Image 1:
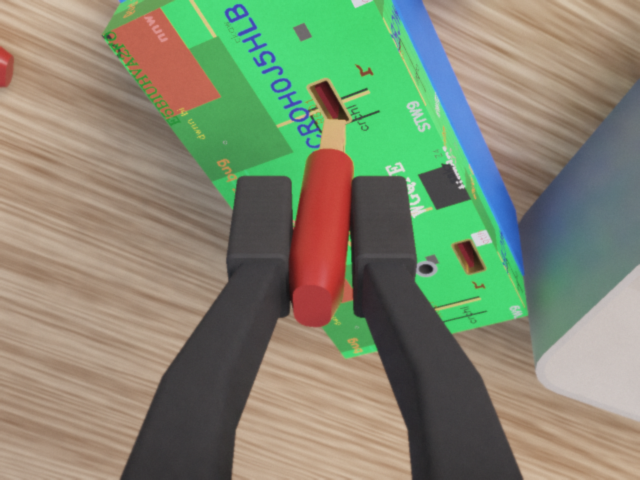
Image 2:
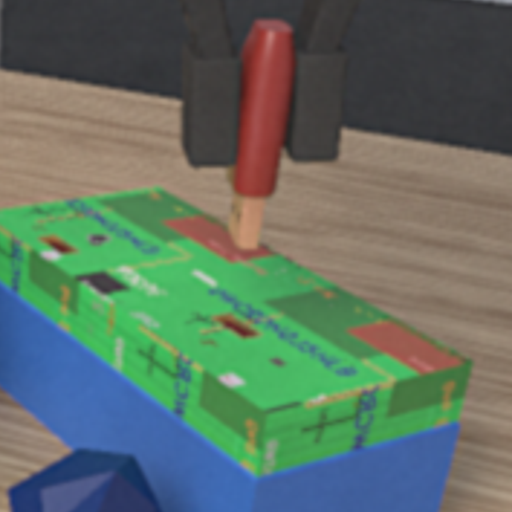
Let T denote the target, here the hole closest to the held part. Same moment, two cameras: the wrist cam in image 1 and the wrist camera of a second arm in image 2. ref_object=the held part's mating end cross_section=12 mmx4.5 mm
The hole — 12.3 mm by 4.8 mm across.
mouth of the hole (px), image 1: (329, 103)
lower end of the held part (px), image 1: (334, 142)
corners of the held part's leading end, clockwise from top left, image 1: (323, 118), (345, 119), (344, 165), (323, 164)
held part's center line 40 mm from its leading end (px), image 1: (315, 282)
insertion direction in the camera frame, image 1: [0.09, -0.68, 0.72]
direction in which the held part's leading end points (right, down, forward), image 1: [0.09, -0.68, 0.73]
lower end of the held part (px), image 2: (242, 239)
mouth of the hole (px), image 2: (236, 326)
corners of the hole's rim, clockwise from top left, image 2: (212, 317), (228, 314), (260, 334), (244, 338)
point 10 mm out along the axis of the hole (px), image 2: (241, 286)
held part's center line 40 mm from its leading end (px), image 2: (269, 53)
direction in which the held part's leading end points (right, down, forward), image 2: [-0.06, 0.84, 0.54]
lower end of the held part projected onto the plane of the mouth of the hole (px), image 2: (228, 338)
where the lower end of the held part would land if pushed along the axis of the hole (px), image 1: (342, 79)
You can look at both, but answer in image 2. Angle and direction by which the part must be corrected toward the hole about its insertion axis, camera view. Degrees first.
27° counterclockwise
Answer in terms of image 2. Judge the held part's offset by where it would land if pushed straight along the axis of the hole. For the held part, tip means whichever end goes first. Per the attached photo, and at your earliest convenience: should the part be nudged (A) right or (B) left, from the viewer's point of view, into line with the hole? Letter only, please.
A
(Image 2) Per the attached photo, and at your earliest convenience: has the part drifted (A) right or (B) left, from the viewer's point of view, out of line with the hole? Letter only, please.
B
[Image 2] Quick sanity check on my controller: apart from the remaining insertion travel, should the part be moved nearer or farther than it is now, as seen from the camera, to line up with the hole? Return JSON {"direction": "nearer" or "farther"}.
{"direction": "farther"}
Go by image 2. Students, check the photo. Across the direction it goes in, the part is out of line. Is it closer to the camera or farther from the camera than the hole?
Closer
